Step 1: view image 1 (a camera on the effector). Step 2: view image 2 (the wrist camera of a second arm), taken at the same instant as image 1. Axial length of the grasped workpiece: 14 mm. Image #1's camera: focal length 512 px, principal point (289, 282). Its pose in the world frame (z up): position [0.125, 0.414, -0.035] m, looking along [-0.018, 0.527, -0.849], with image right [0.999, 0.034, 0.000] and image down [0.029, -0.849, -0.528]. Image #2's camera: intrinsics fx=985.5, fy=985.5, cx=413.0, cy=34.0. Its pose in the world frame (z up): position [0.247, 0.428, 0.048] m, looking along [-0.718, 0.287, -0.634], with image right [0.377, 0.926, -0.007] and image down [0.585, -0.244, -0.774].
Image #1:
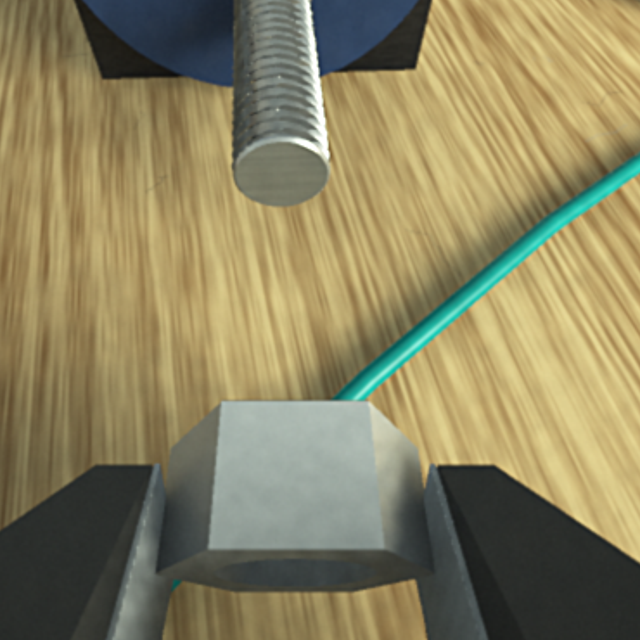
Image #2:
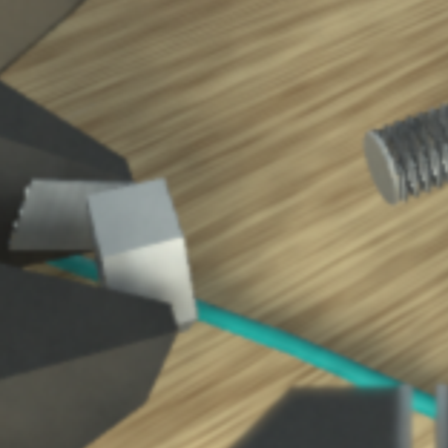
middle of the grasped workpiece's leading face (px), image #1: (294, 445)
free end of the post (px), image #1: (281, 176)
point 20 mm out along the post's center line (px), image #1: (287, 285)
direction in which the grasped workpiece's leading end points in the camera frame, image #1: [0.00, -0.79, 0.62]
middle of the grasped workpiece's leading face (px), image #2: (177, 255)
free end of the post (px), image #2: (378, 169)
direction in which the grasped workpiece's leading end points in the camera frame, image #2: [0.91, -0.18, 0.38]
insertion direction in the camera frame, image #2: [0.89, -0.29, 0.34]
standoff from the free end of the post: 40.8 mm
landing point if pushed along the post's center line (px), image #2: (378, 179)
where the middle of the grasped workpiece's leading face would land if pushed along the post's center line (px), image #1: (281, 189)

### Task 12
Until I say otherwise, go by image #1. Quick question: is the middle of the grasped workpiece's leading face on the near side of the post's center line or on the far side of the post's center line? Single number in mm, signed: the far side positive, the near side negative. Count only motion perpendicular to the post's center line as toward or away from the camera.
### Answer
3.0

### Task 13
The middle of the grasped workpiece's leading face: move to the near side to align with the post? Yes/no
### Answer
yes

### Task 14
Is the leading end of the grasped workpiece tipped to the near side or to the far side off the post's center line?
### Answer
far side

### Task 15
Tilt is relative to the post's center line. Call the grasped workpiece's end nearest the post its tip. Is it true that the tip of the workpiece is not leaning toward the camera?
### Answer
Yes

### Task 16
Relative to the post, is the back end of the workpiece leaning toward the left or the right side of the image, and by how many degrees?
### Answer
Toward the left side, 2.6 degrees

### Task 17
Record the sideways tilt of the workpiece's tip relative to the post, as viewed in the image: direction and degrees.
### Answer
Right, 2.6°

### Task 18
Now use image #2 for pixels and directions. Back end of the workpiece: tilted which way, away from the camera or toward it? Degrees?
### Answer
Toward the camera, 3.1°

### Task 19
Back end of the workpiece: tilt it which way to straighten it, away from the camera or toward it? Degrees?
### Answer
Away from the camera, 3.1°
